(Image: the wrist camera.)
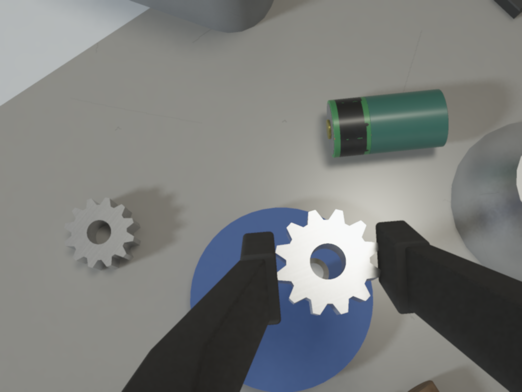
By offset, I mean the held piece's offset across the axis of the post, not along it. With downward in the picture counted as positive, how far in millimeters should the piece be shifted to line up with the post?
+1 mm
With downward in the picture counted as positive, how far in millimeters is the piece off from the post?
-1 mm
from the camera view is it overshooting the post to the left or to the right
to the right
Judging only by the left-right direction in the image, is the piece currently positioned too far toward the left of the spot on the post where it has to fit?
No
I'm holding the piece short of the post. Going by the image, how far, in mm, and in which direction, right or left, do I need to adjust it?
3 mm, left
